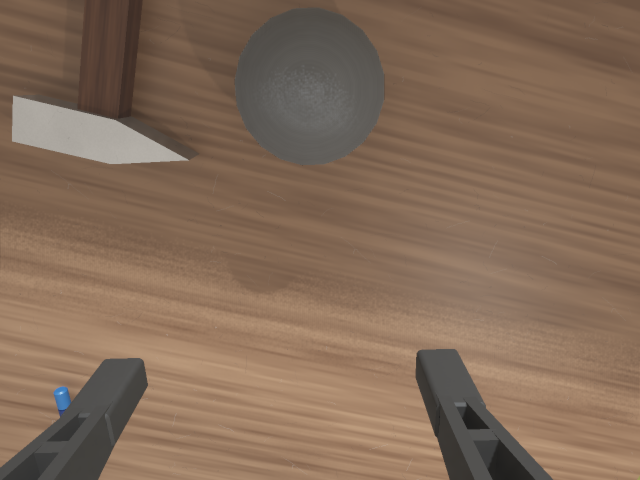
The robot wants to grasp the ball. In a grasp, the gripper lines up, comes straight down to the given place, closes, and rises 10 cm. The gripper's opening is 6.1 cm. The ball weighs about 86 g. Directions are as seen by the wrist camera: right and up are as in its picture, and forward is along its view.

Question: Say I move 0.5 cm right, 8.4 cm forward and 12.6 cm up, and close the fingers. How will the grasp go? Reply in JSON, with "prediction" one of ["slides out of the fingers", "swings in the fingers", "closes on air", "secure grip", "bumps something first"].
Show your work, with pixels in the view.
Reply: Open fingertips: (235, 6) and (383, 1)
Their height above the table: 3.4 cm
Way in: clear.
The fingers overlap it by 0.6 cm from their tips.
They meet a corner or a slope.
That's too steep for friction to hold.
Answer: {"prediction": "slides out of the fingers"}
